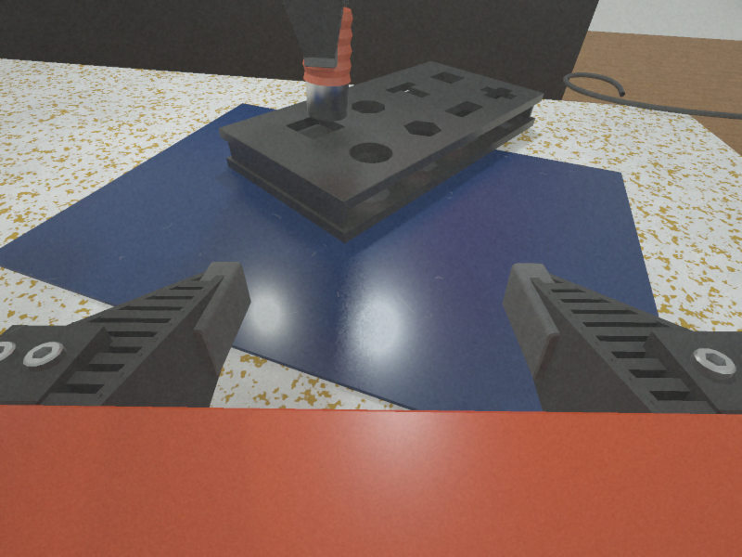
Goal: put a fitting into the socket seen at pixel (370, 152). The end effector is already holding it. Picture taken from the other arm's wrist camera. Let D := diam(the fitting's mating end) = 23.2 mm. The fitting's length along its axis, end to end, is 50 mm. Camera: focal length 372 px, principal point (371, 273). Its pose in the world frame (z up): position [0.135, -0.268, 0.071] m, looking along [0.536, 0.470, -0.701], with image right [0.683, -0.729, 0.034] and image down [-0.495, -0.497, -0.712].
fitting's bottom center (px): (327, 114)
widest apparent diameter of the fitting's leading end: 38 px
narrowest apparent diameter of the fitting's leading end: 14 px
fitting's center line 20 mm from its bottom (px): (327, 76)
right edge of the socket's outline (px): (392, 152)
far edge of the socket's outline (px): (369, 142)
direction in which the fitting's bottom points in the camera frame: [-0.07, 0.74, 0.67]
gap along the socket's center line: 8.4 mm
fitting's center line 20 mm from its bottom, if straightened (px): (325, 76)
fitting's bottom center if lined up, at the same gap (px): (371, 137)
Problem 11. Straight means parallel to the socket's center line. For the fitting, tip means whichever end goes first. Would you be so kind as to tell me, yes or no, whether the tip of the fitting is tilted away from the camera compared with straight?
No
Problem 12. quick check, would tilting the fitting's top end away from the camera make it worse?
yes
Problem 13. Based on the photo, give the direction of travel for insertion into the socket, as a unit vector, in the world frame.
[0.00, 0.00, -1.00]
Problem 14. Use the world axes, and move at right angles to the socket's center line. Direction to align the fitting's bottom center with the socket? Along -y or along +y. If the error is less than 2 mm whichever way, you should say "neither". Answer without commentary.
-y
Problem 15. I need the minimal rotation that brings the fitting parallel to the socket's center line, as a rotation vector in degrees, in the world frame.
[0, -3, 0]
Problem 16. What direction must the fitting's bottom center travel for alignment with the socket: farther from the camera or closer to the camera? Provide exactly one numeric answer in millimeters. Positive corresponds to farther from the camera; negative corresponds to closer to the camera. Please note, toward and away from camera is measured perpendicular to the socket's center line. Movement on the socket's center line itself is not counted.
-29.6
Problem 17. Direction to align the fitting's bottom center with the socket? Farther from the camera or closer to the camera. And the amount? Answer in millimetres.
closer, 29.6 mm
